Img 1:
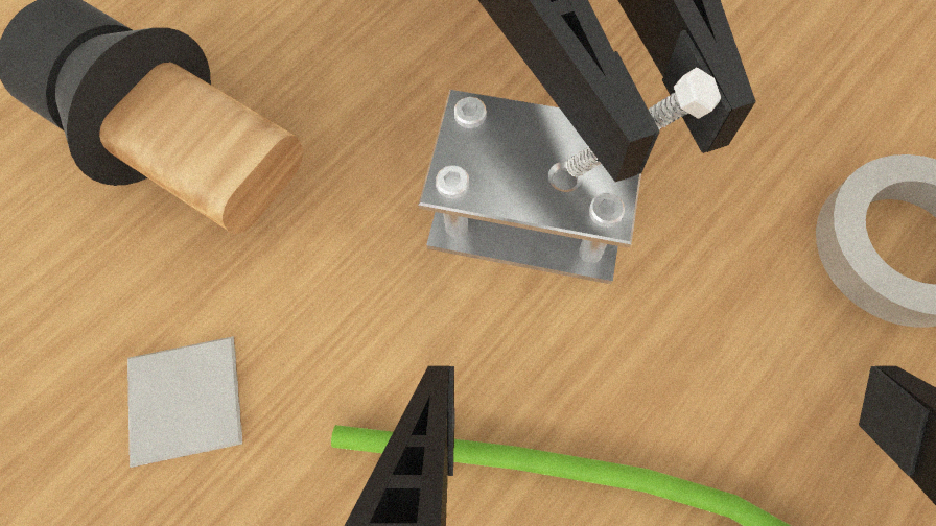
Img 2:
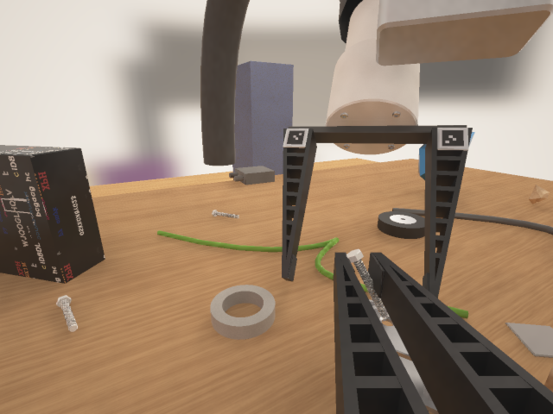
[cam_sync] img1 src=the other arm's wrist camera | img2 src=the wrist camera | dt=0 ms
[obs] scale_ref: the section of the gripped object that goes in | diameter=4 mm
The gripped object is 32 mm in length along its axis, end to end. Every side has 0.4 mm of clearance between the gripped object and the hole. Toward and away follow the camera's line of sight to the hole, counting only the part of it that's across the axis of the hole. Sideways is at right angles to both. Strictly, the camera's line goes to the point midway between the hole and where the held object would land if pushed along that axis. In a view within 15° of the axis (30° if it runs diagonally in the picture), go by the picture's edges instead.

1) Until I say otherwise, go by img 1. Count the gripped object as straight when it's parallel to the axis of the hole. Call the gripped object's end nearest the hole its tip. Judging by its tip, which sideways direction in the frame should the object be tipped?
Right

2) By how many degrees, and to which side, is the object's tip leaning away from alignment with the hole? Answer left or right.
30.7 degrees, left

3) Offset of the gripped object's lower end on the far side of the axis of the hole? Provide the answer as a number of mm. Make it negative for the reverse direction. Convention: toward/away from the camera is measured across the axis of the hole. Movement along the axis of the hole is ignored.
1
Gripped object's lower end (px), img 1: (573, 167)
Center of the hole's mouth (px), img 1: (565, 176)
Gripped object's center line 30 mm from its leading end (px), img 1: (696, 93)
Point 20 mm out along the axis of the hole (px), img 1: (578, 118)
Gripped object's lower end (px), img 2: (385, 315)
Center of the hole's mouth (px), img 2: (387, 320)
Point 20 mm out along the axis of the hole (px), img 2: (393, 282)
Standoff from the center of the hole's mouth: 3 mm
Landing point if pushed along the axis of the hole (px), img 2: (384, 320)
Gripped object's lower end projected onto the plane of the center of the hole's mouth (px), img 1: (572, 175)
